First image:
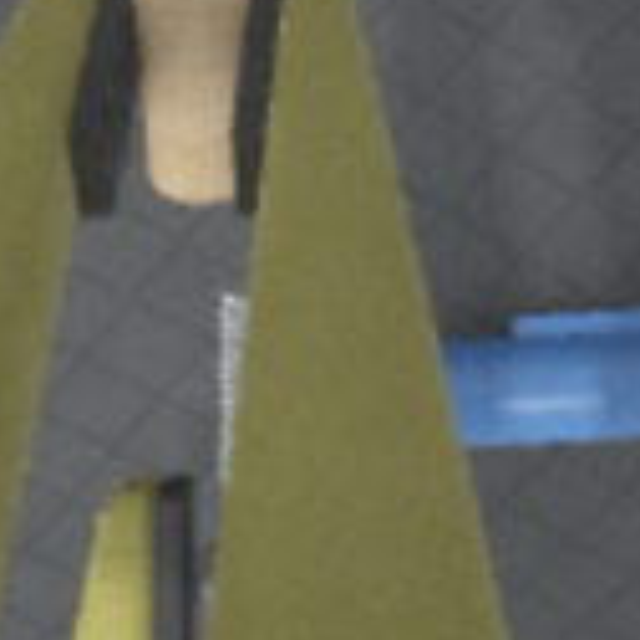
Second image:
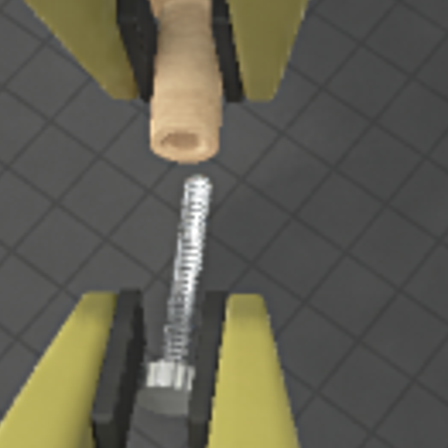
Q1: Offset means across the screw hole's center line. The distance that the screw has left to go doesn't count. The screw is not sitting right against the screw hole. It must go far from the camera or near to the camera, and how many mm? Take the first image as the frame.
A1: Far from the camera, by 4 mm.

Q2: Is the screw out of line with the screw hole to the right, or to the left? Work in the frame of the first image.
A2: right

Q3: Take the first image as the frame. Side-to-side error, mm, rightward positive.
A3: 2 mm

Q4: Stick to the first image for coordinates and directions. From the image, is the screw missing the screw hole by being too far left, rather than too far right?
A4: No
